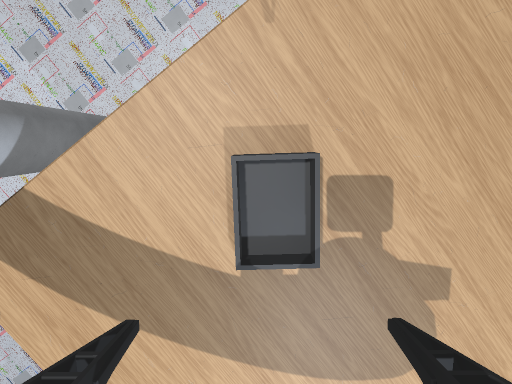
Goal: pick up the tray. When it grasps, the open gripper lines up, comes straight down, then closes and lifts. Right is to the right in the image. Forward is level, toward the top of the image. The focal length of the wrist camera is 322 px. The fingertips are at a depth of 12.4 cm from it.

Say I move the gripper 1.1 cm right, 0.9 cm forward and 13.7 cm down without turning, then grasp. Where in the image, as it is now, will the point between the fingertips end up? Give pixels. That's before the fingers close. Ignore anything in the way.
(275, 217)

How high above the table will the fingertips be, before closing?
3.1 cm

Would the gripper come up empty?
Yes.
